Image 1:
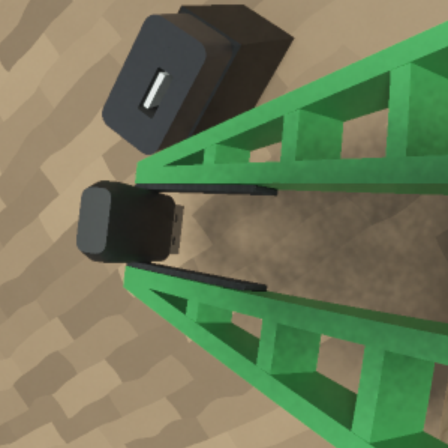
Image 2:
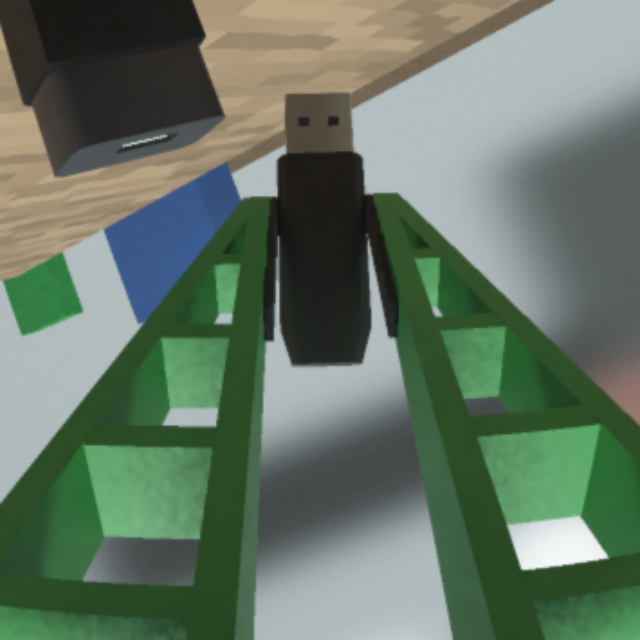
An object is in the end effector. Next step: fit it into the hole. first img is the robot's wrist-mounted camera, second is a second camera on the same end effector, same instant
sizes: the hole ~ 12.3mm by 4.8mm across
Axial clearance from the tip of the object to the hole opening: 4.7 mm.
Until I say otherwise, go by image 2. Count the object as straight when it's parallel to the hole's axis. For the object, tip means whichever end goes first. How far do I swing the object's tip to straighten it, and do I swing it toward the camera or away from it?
12°, toward the camera
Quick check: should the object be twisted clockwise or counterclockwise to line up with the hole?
clockwise
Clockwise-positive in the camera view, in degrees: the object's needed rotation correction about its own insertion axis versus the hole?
32°
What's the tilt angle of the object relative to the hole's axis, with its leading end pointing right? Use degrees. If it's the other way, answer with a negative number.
20
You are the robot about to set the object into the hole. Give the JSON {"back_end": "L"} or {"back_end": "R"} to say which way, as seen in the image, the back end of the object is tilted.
{"back_end": "L"}
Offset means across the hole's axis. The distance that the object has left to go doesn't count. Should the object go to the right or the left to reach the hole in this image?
The left
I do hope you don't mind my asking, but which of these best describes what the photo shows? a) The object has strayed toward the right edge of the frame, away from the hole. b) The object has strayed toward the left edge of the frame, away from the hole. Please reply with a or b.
a
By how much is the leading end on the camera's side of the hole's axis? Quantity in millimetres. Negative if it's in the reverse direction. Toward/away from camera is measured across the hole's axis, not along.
6
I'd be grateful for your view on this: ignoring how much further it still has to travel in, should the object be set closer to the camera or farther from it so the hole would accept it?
farther
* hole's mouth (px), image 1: x=155, y=93
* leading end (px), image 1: x=172, y=229
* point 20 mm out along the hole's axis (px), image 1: x=108, y=104
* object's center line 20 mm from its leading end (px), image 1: x=145, y=226
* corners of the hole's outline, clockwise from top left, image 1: x=158, y=66, x=173, y=77, x=151, y=119, x=137, y=108
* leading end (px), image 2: x=317, y=97
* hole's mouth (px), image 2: x=148, y=142
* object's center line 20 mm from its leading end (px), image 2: x=321, y=202
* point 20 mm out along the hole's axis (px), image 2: x=184, y=241
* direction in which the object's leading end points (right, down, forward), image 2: [-0.03, -0.92, 0.39]
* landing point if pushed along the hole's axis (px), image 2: x=308, y=74
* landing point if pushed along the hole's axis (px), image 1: x=182, y=223
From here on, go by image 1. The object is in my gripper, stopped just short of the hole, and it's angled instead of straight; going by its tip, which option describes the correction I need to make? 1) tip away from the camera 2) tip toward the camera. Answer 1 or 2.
2
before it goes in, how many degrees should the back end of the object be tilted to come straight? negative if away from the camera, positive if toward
-19°
